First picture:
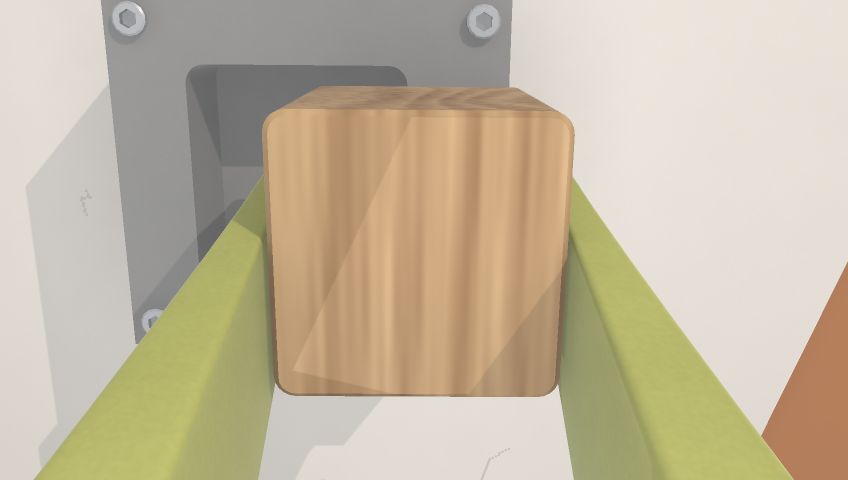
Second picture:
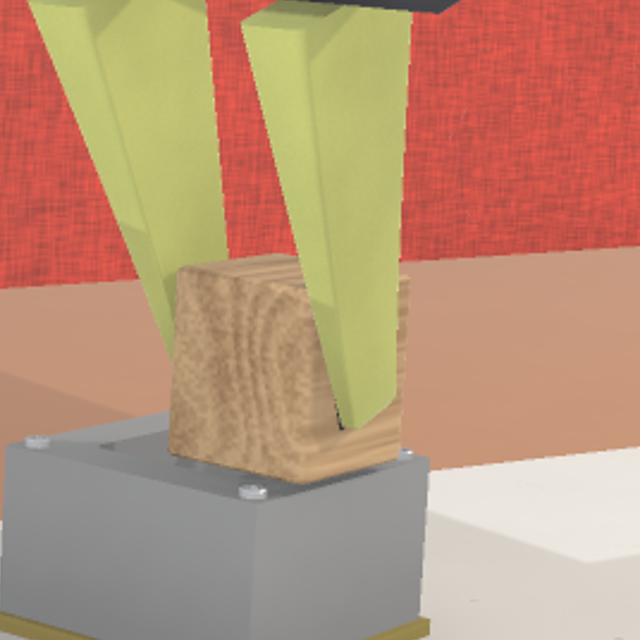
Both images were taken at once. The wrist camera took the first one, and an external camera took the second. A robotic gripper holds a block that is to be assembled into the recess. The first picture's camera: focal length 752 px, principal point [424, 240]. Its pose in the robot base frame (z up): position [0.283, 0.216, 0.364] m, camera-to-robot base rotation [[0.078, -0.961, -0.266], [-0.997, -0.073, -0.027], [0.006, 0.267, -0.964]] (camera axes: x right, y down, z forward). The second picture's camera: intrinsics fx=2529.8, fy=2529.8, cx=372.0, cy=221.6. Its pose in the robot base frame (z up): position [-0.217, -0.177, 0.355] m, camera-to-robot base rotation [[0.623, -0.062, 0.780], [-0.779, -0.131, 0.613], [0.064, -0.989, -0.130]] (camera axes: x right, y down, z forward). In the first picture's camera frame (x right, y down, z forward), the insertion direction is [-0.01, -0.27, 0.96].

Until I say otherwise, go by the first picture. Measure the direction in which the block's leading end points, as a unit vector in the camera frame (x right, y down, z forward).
[-0.01, -0.27, 0.96]
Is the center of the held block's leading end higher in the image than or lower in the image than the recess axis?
lower
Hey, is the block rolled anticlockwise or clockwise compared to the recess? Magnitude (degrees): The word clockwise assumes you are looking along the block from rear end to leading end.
0.0 degrees
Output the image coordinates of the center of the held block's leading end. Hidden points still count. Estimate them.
[418, 194]
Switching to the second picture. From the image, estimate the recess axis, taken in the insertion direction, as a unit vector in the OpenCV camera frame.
[-0.06, 0.99, 0.13]
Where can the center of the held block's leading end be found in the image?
[284, 457]
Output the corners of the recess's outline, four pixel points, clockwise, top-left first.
[92, 446], [200, 422], [334, 451], [229, 478]
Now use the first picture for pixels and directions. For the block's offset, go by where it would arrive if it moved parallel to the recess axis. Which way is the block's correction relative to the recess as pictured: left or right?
Left
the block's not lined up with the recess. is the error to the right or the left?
to the right
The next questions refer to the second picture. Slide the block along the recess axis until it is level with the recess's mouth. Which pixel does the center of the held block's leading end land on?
[283, 468]
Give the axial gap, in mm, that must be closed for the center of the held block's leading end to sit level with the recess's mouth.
3 mm
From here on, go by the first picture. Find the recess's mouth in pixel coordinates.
[299, 175]
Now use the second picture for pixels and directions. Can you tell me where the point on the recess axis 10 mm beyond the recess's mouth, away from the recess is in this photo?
[216, 410]
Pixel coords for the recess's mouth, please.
[214, 449]
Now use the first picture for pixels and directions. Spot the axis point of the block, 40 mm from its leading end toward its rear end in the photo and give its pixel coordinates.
[417, 249]
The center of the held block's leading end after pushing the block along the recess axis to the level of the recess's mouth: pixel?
[418, 191]
